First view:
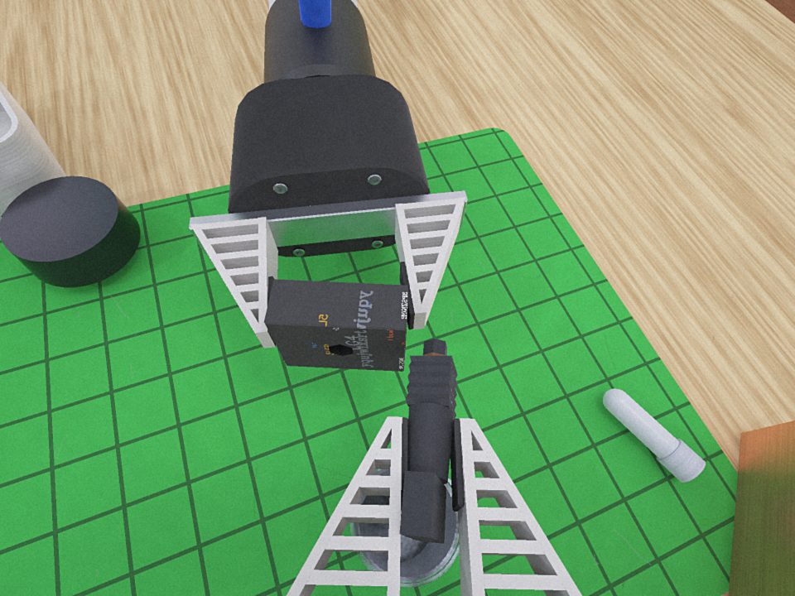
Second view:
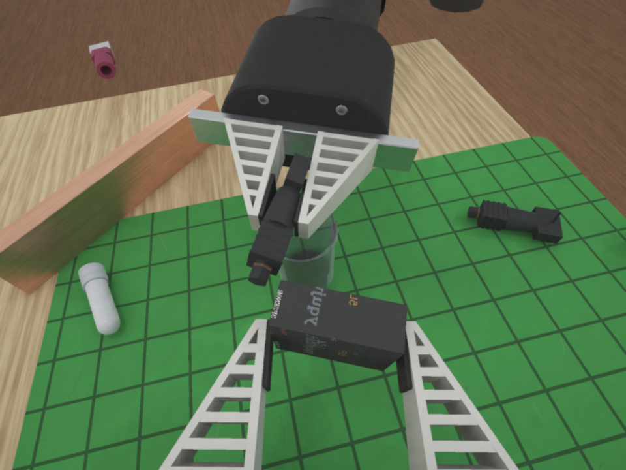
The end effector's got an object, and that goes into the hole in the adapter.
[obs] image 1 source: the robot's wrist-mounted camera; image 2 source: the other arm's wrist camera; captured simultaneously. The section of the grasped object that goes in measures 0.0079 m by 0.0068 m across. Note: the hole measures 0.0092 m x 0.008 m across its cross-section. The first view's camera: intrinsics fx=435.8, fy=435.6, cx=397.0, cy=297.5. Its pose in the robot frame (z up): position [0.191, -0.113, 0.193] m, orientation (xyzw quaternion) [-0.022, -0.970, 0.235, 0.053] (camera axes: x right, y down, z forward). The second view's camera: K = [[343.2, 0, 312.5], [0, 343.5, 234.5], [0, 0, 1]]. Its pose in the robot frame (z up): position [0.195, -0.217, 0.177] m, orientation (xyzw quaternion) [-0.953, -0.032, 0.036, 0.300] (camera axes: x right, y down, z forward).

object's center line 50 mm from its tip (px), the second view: (295, 178)
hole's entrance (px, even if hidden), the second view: (338, 307)
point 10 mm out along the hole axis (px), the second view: (342, 283)
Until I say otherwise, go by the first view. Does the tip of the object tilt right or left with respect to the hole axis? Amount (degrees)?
right, 3 degrees
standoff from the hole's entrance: 0.3 mm
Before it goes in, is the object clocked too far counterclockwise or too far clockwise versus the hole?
counterclockwise
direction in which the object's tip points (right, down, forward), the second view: [-0.25, 0.83, -0.49]
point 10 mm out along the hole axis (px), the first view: (337, 378)
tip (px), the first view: (435, 343)
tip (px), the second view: (257, 281)
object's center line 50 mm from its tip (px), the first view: (424, 521)
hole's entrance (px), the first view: (340, 350)
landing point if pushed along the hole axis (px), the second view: (256, 282)
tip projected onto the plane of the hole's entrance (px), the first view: (435, 342)
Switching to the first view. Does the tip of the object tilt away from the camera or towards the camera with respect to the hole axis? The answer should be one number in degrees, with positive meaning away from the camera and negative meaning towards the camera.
0
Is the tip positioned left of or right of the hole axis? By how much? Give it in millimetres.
right, 30.4 mm
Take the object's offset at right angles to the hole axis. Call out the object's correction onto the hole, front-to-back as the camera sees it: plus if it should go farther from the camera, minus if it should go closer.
+10.1 mm
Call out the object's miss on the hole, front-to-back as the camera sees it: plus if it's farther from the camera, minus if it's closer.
-10.1 mm
